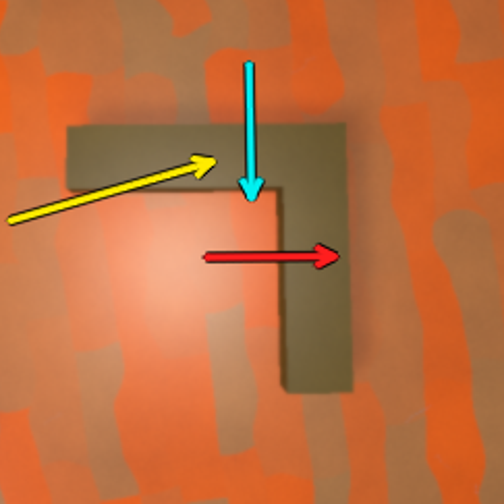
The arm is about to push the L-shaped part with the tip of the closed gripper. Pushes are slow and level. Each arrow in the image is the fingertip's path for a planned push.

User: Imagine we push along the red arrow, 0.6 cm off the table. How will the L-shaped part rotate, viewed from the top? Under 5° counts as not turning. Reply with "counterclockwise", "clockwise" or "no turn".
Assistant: counterclockwise
